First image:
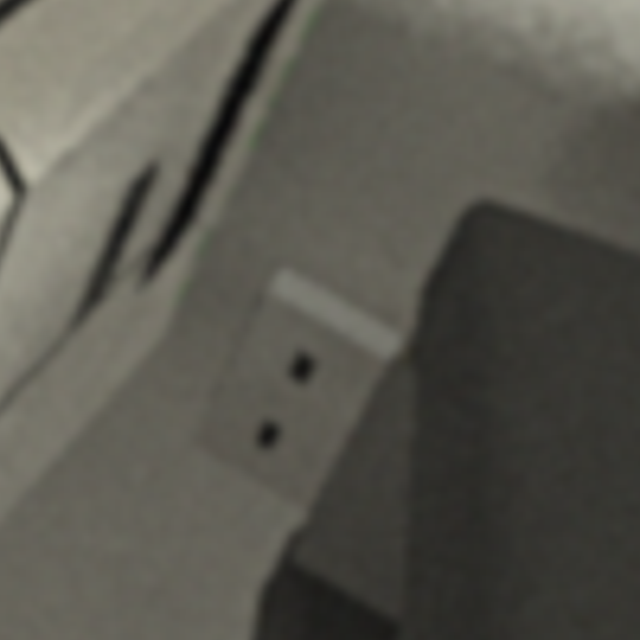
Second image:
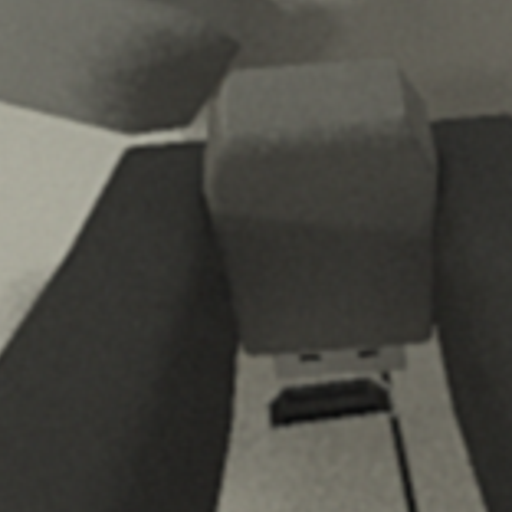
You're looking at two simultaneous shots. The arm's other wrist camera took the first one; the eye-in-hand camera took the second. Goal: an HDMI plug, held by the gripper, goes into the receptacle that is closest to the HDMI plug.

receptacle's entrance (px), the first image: (114, 245)
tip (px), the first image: (241, 349)
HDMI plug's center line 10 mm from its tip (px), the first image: (377, 430)
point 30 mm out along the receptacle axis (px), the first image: (516, 503)
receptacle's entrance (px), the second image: (329, 400)
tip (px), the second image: (340, 357)
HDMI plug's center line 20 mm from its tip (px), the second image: (328, 248)
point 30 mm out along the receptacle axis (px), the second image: (325, 246)
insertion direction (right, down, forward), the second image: [0.03, 0.72, 0.69]
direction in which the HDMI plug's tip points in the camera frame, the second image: [0.08, 0.71, 0.70]
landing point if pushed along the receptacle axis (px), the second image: (340, 402)
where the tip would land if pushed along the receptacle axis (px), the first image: (105, 262)
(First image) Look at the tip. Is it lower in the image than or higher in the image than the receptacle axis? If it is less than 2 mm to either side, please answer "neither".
neither
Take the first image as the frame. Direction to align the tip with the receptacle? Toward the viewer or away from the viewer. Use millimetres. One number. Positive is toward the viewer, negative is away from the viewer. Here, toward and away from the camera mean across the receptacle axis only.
0.6
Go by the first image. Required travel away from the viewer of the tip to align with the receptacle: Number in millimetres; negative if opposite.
-0.6
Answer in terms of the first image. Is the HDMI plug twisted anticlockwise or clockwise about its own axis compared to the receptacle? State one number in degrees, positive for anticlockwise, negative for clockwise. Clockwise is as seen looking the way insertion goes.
-4.7
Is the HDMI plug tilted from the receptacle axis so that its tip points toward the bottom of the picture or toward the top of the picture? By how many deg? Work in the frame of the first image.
1.9° down
